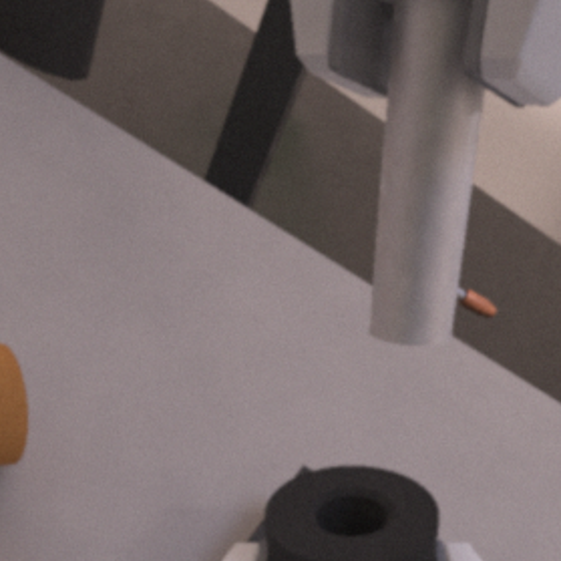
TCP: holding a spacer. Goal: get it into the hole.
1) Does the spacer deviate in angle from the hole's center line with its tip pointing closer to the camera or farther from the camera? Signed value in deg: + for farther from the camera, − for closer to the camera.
-8
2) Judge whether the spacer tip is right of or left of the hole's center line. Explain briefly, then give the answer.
Tip at (409, 335), hole at (351, 510)
Gap along the axis ≈ 19.6 mm
Pushed straight in, it lands at (400, 497)
Its miss has a component of 48.5 px right
Scale that way ≈ 8.4 px/mm
Offset = 48.5 / 8.4 = 5.8 mm
=> Right
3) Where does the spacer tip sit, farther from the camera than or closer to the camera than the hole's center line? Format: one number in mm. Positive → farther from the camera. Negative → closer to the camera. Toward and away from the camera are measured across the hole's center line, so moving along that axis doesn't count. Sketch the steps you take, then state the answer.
Tip at (409, 335), hole at (351, 510)
Gap along the axis ≈ 19.6 mm
Pushed straight in, it lands at (400, 497)
Its miss has a component of 14.8 px farther from the camera
Scale that way ≈ 4.72 px/mm
Offset = 14.8 / 4.72 = 3.1 mm
=> +3.1
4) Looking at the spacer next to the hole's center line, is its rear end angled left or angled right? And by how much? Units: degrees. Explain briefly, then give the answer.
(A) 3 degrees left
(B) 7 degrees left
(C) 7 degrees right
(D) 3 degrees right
Tip at (409, 335)
20 mm back along its center line: (435, 95)
If it were straight, that would be at (422, 95)
The difference has a component of 14.4 px right
At about 11.85 px/mm, that's 14.4 / 11.85 = 1.2 mm
Its rear end leans asin(1.2 / 20) = 3° that way, so its tip points left
=> D
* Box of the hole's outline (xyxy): [315, 490, 388, 532]
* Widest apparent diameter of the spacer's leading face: 81 px
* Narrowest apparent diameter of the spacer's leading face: 19 px
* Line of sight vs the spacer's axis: 77 degrees
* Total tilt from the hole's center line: 9 degrees
